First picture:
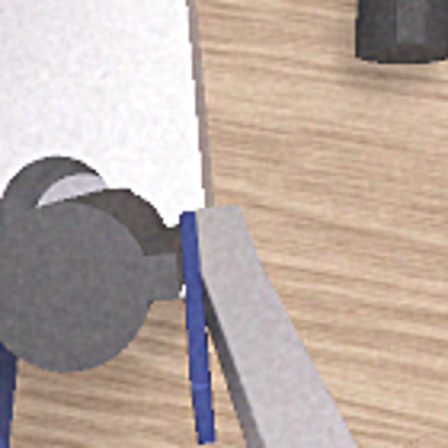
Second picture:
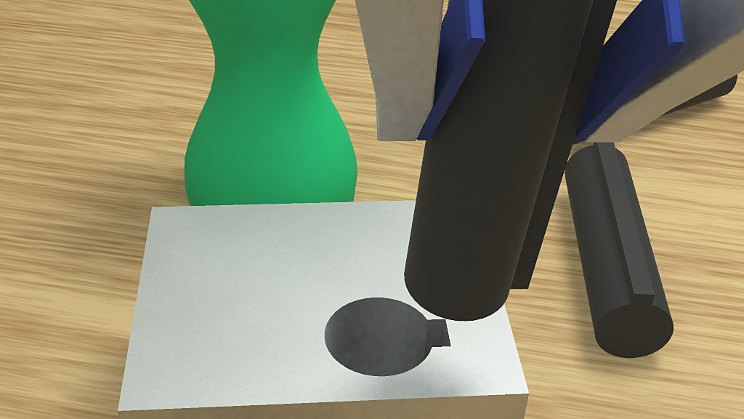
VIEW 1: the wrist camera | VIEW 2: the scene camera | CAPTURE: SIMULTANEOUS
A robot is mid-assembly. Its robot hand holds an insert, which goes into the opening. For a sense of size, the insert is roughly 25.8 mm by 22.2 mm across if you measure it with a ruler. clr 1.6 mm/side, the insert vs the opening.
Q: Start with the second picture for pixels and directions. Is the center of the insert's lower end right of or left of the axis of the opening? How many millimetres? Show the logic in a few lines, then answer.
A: Leading end at (456, 279), opening at (378, 335)
Gap along the axis ≈ 25.2 mm
Pushed straight in, it lands at (447, 362)
Its miss has a component of 70.3 px right
Scale that way ≈ 4.39 px/mm
Offset = 70.3 / 4.39 = 16.0 mm
Final answer: Right, 16.0 mm

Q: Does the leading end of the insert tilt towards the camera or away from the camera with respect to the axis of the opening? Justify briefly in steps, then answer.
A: If it were straight, the insert would be seen about 48° from end-on
It's seen about 42° from end-on
Its rear end leans 48 - 42 = 6° towards the camera, so its leading end points away from the camera
Final answer: Away

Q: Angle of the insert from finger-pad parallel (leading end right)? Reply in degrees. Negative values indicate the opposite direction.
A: 0

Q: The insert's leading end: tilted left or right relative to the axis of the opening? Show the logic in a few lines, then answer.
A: Leading end at (456, 279)
50 mm back along its center line: (500, 87)
If it were straight, that would be at (481, 68)
The difference has a component of 18.9 px right
At about 5.79 px/mm, that's 18.9 / 5.79 = 3.3 mm
Its rear end leans asin(3.3 / 50) = 4° that way, so its leading end points left
Final answer: Left

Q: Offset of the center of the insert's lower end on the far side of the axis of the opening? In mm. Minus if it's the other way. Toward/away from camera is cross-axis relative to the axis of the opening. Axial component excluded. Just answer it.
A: -6.6

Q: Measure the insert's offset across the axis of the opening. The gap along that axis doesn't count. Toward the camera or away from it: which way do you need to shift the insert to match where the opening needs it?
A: Away
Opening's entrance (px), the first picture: (56, 215)
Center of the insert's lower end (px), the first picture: (112, 246)
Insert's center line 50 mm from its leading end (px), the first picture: (87, 268)
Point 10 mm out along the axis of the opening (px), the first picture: (47, 211)
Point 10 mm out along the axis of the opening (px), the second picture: (380, 303)
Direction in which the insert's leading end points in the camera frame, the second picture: [-0.08, 0.71, 0.70]
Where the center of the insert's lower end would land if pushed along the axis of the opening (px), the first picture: (128, 252)

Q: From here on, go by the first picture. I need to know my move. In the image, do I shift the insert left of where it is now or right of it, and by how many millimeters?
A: Left of it, 15.4 mm

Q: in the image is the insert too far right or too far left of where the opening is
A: too far right
